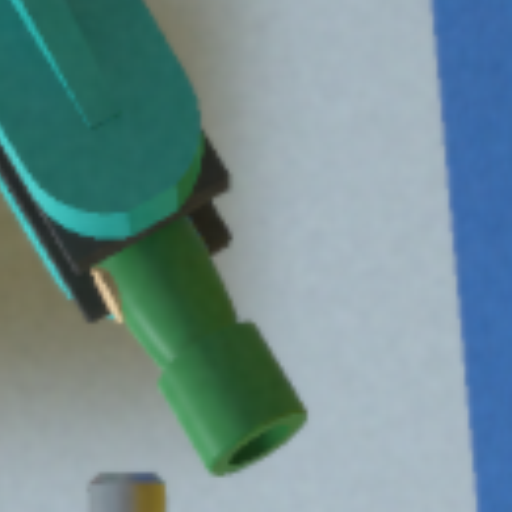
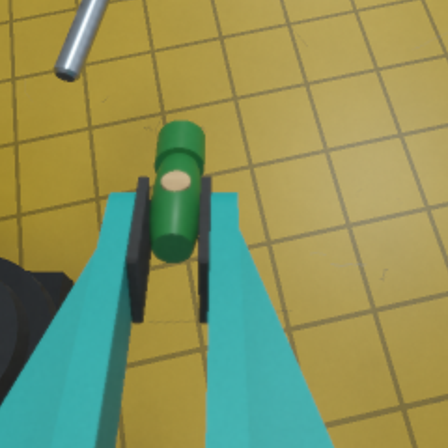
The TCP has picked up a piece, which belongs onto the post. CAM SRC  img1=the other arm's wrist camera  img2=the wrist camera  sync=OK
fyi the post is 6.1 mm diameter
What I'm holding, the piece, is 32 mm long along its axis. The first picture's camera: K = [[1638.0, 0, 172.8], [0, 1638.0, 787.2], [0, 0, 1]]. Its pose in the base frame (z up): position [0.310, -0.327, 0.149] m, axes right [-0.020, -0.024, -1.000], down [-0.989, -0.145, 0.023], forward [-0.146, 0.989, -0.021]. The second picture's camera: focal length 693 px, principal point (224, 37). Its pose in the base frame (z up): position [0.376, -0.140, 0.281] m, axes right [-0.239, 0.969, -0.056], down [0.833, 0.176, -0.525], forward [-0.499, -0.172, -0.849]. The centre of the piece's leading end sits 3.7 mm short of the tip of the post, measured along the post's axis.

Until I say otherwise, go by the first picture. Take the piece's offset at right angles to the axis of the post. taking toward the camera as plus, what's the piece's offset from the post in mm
-27 mm

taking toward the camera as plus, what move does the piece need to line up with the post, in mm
+27 mm

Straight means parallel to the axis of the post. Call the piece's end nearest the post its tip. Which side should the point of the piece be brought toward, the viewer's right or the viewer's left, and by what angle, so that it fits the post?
The viewer's left, 29.4°

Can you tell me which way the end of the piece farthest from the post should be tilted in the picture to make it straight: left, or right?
Right

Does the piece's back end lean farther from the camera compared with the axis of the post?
Yes

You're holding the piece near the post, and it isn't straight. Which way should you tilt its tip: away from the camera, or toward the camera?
away
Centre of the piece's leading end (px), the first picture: (259, 445)
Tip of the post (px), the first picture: (126, 473)
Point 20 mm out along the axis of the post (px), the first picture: (123, 204)
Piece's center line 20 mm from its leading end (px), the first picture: (153, 266)
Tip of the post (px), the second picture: (64, 77)
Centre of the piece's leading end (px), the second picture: (181, 138)
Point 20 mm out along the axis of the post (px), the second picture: (30, 162)
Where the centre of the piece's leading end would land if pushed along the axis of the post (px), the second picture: (186, 123)
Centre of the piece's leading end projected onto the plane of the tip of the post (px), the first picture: (259, 485)

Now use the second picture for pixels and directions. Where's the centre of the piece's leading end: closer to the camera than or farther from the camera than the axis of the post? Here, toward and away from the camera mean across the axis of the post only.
Farther

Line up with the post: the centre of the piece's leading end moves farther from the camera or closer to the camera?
Closer

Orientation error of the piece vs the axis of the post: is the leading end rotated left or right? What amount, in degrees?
Left, 4.3°

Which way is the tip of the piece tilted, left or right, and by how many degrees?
Left, 4.3 degrees
